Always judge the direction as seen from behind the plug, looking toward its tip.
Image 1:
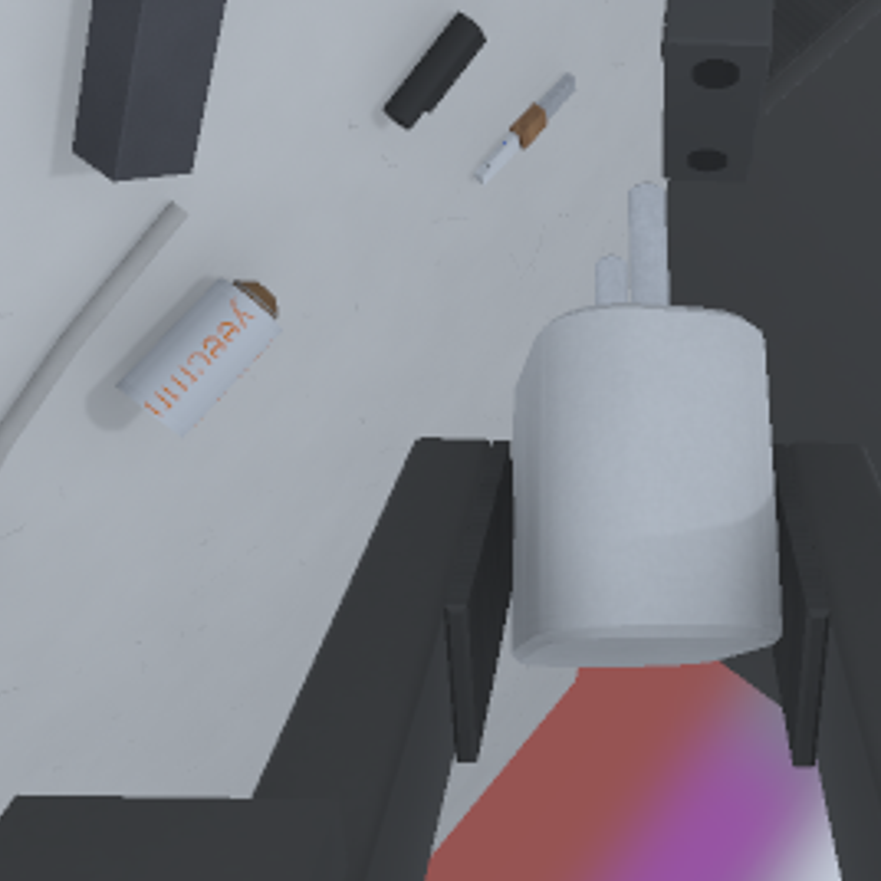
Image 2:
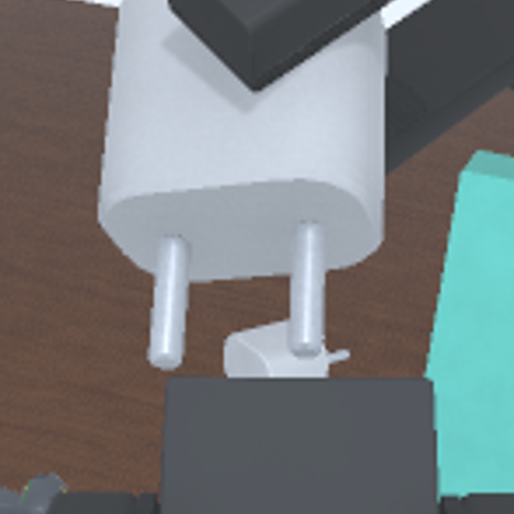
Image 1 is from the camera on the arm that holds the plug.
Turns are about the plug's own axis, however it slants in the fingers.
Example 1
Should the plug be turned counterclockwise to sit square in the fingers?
yes
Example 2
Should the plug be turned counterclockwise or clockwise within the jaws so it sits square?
counterclockwise
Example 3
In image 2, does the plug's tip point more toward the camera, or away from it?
toward
